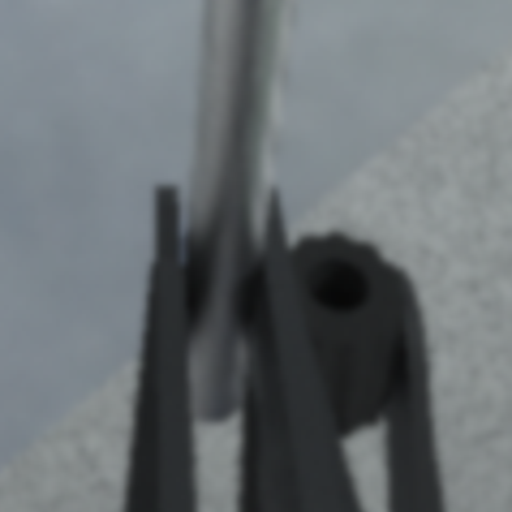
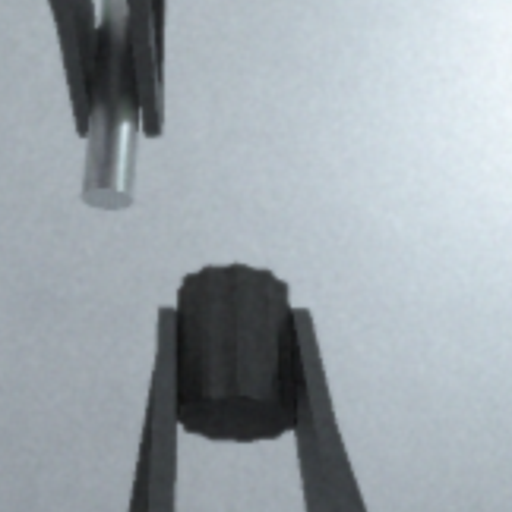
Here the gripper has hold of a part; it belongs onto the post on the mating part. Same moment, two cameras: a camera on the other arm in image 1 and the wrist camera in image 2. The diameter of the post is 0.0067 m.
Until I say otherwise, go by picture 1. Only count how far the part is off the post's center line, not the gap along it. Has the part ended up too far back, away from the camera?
Yes
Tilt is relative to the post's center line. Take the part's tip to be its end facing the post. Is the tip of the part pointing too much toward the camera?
No
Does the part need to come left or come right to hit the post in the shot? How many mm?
Left, 11.2 mm
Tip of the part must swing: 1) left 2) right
2
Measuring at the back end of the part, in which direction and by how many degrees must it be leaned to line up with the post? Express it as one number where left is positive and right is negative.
+3°
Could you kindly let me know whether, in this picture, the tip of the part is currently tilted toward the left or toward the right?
The tip is tilted toward the left.
